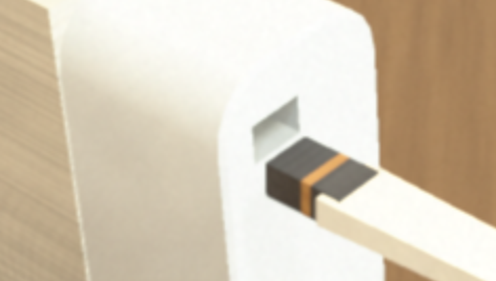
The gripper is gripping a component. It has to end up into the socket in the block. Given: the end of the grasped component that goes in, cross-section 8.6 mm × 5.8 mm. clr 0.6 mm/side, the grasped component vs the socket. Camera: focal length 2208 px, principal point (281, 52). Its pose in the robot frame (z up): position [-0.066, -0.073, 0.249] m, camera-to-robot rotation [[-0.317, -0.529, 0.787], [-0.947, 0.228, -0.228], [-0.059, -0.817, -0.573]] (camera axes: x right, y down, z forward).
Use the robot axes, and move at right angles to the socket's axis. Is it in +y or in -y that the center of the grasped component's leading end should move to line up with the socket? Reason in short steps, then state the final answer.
Move down in the image ≈ -3.9 mm, along [-0.36, 0.64, -0.68]
Move away from the camera ≈ 3.5 mm, along [0.33, -0.59, -0.73]
y: -3.9 × 0.64 + 3.5 × -0.59 = -4.6 mm
=> -y

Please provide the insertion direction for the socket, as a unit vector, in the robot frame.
[0.87, 0.49, 0.00]

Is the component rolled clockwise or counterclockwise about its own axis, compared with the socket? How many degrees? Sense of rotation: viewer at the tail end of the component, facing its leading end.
Clockwise, 4°

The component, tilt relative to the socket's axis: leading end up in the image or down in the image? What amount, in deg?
Down, 1°

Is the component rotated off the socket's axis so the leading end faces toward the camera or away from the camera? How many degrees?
Toward, 2°

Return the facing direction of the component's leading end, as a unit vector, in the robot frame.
[0.85, 0.52, 0.02]

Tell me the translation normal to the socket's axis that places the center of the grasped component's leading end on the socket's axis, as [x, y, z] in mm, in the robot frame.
[2.5, -4.6, 0.0]

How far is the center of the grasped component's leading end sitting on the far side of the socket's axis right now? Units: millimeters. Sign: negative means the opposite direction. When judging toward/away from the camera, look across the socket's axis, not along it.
-3.5
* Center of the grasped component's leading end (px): (284, 165)
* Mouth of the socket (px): (276, 129)
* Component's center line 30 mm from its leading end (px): (457, 251)
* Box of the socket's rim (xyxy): [251, 94, 300, 165]
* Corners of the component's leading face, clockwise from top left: (265, 162), (303, 136), (303, 167), (265, 194)
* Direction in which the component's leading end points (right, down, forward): [-0.76, -0.35, 0.54]
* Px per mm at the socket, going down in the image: 7.0
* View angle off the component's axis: 59°
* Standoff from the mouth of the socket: 6.4 mm
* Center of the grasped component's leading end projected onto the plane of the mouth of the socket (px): (251, 147)
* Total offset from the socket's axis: 5.2 mm
